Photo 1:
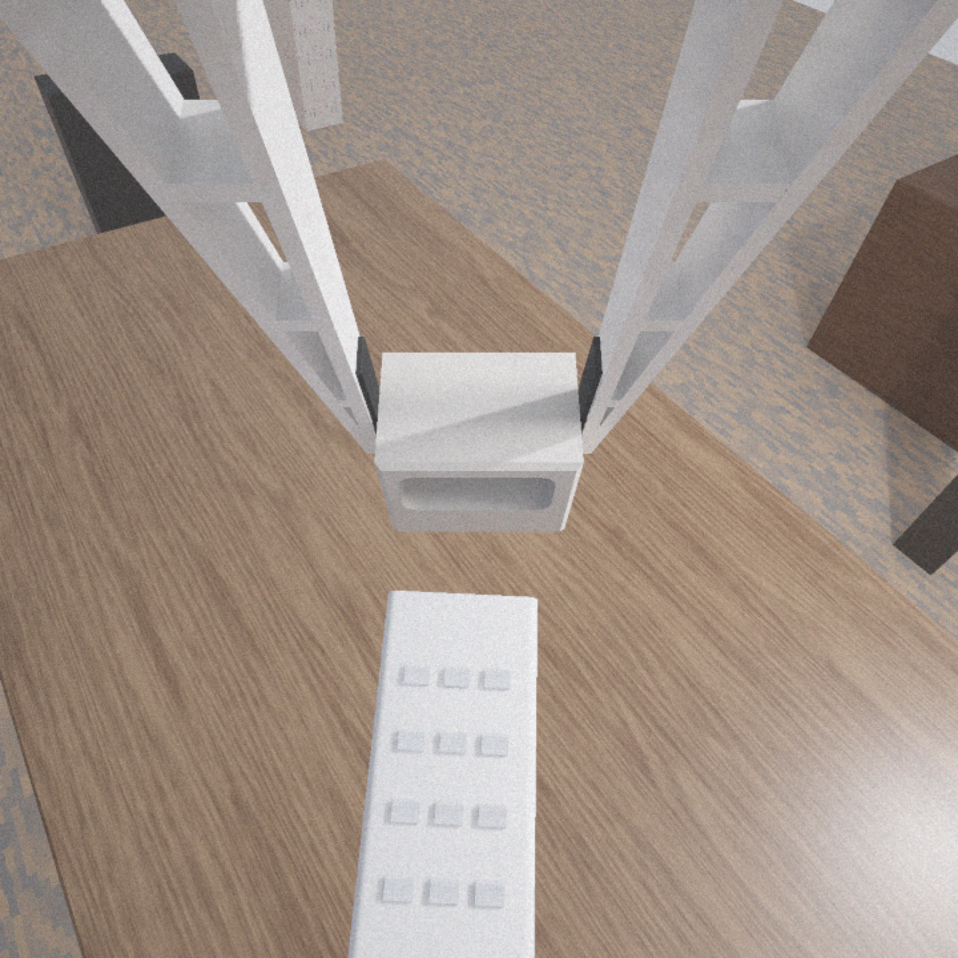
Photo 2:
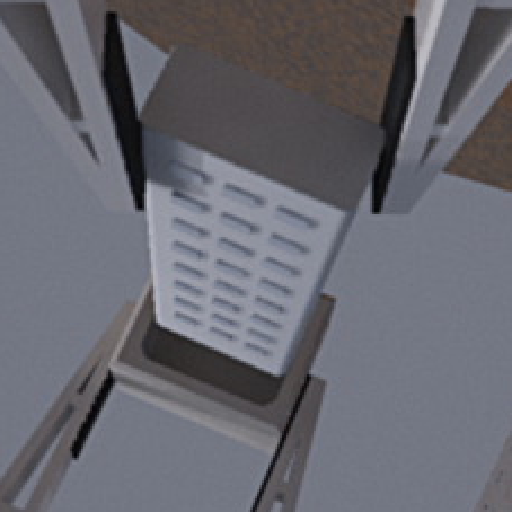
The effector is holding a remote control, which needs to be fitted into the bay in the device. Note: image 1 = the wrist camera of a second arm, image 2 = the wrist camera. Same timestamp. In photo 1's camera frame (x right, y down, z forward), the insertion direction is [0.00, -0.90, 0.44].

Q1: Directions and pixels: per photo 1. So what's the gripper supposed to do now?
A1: Tilt the remote control's back end 3° to the right, pivoting on its tip. Move the remote control 2.9 mm to the right. Then guide it straight in.
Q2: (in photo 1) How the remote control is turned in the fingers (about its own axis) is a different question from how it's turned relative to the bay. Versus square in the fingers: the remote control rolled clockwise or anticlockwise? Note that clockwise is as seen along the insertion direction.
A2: clockwise
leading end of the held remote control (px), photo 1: (462, 603)
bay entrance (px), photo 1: (476, 494)
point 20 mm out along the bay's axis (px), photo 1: (476, 578)
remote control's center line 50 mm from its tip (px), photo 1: (447, 869)
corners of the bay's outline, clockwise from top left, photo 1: (395, 477), (557, 477), (550, 510), (403, 510)
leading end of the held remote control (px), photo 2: (230, 323)
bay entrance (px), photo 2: (217, 349)
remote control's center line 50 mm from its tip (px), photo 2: (241, 258)
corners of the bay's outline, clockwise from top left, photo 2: (165, 289), (299, 344), (271, 411), (135, 354)
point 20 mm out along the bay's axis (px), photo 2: (217, 327)
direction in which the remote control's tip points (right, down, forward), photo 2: [-0.07, 0.28, 0.96]
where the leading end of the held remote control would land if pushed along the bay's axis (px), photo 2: (230, 350)
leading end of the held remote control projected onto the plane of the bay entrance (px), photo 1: (464, 496)
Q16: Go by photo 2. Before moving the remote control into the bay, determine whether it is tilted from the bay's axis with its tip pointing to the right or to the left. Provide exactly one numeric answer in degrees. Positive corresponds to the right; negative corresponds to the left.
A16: -2
